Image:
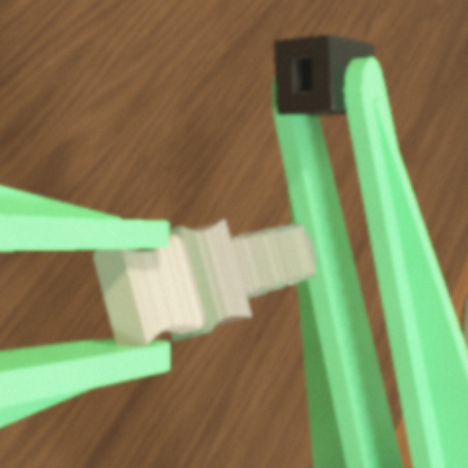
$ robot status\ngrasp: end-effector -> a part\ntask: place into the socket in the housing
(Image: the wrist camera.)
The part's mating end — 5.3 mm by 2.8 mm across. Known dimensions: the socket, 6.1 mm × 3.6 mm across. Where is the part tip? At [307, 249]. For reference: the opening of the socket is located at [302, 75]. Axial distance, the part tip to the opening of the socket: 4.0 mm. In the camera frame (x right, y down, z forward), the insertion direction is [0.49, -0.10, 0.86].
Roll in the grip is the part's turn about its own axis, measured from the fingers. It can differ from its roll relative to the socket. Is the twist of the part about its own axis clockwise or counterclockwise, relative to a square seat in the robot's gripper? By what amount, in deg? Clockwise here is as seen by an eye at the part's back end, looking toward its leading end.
14 degrees counterclockwise
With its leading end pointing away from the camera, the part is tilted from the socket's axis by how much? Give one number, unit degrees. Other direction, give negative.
1
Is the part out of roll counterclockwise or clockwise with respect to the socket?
counterclockwise
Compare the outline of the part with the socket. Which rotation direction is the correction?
Clockwise
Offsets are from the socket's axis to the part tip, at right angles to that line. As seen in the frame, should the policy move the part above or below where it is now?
Above
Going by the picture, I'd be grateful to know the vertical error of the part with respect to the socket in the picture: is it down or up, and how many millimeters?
Down, 32 mm
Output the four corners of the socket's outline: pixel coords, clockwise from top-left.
[293, 59], [311, 57], [312, 91], [294, 92]
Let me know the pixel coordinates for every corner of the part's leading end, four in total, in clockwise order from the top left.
[297, 237], [310, 233], [318, 261], [304, 265]
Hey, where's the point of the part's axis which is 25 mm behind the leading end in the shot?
[254, 263]
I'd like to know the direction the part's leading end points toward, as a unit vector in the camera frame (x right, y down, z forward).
[0.48, -0.09, 0.87]
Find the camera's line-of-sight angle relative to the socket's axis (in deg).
22
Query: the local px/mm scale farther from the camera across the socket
5.1
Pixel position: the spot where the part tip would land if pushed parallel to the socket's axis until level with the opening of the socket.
[315, 247]
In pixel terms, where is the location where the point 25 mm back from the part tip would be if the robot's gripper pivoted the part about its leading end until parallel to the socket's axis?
[251, 264]
